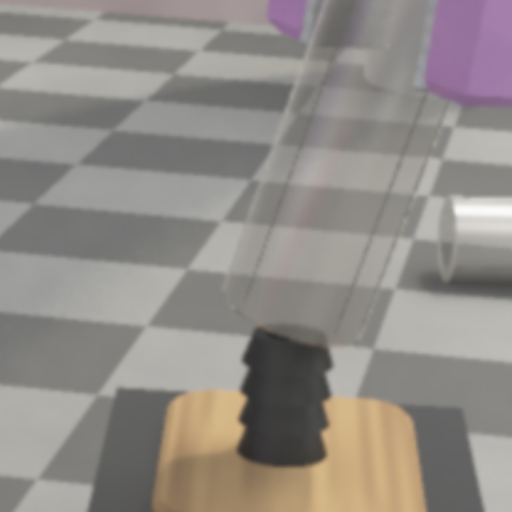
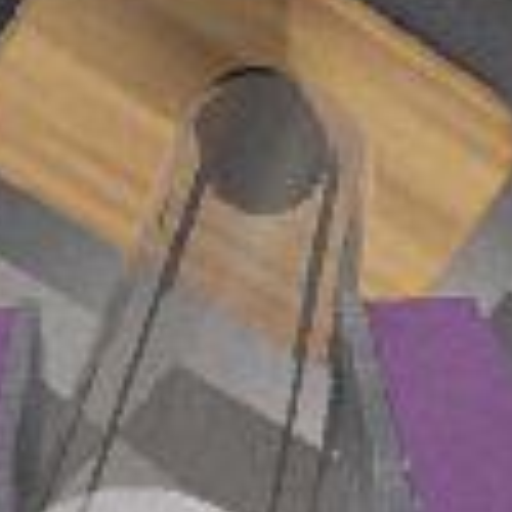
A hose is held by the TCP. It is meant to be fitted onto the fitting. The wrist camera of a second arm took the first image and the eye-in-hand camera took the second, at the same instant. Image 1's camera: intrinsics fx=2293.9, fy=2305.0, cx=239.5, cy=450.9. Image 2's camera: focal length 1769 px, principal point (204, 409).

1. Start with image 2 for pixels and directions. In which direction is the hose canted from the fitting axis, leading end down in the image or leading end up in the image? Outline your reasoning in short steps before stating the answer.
Leading end at (270, 169)
30 mm back along its center line: (214, 381)
If it were straight, that would be at (324, 293)
The difference has a component of 91.4 px down in the image
At about 16.15 px/mm, that's 91.4 / 16.15 = 5.7 mm
Its tail end leans asin(5.7 / 30) = 11° that way, so its leading end points up in the image
Final answer: Up
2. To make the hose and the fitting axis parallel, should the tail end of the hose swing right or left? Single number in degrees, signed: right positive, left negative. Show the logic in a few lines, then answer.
Leading end at (270, 169)
30 mm back along its center line: (214, 381)
If it were straight, that would be at (324, 293)
The difference has a component of 105.9 px left
At about 17.0 px/mm, that's 105.9 / 17.0 = 6.2 mm
Its tail end leans asin(6.2 / 30) = 12° that way, so its leading end points right
Final answer: 12
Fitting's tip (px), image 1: (289, 333)
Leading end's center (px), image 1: (291, 314)
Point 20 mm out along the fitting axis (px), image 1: (301, 143)
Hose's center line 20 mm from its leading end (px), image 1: (356, 136)
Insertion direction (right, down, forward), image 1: [-0.05, 0.94, 0.33]
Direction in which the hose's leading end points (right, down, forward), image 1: [-0.32, 0.86, 0.39]
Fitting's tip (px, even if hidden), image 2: (270, 163)
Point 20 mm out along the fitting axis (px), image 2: (302, 237)
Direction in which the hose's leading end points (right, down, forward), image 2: [0.14, -0.53, 0.84]
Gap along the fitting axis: 2.1 mm
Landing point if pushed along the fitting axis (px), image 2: (267, 162)
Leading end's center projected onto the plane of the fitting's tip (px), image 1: (289, 334)
